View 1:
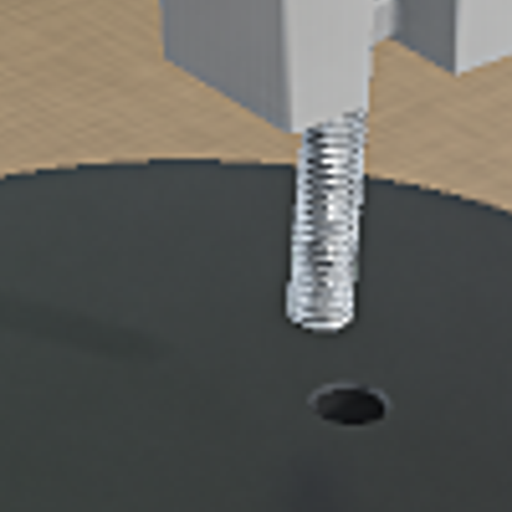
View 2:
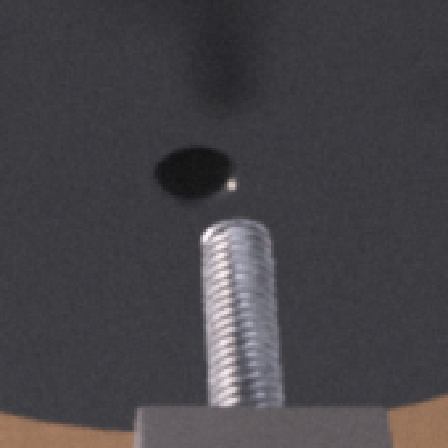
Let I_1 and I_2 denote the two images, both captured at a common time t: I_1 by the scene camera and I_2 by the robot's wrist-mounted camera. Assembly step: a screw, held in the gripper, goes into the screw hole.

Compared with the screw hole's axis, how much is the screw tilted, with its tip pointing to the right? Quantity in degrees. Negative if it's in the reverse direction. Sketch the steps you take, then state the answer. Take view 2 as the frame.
Tip at (236, 239)
10 mm back along its center line: (241, 334)
If it were straight, that would be at (242, 332)
The difference has a component of 0.7 px to the left
At about 12.19 px/mm, that's 0.7 / 12.19 = 0.1 mm
Its rear end leans asin(0.1 / 10) = 1° that way, so its tip points to the right
Final answer: 1

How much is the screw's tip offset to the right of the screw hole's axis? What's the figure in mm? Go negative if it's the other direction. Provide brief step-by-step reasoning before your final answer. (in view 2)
Tip at (236, 239), screw hole at (195, 177)
Gap along the axis ≈ 8.6 mm
Pushed straight in, it lands at (230, 164)
Its miss has a component of 36.5 px to the right
Scale that way ≈ 11.41 px/mm
Offset = 36.5 / 11.41 = 3.2 mm
Final answer: 3.2

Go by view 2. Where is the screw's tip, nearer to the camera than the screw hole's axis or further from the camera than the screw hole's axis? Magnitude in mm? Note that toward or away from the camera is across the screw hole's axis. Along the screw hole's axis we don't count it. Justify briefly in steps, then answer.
View 2: tip at (236, 239), screw hole at (195, 177)
View 1: tip at (319, 315), screw hole at (349, 403)
Let g be the gap along the axis, d the offset away from view 2's camera, and s the offset to the right in view 2
s ≈ 3.2 mm
In view 2 it looks 5.4 mm out along the axis: 0.73 g + 0.68 d - 0.01 s = 5.4
In view 1 it looks -3.3 mm across the axis (right is positive): 0.64 d - 0.77 s = -3.3
Solving: g = 8.7 mm, d = -1.3 mm
Final answer: 1.3 mm nearer

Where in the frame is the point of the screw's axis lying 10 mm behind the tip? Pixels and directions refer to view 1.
(327, 219)

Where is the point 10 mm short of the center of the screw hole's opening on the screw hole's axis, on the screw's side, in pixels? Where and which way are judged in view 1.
(355, 310)

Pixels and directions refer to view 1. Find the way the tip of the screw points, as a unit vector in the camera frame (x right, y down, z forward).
[-0.06, 0.80, 0.60]

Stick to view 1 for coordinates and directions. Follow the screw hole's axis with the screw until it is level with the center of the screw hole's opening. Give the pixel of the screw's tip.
(315, 395)
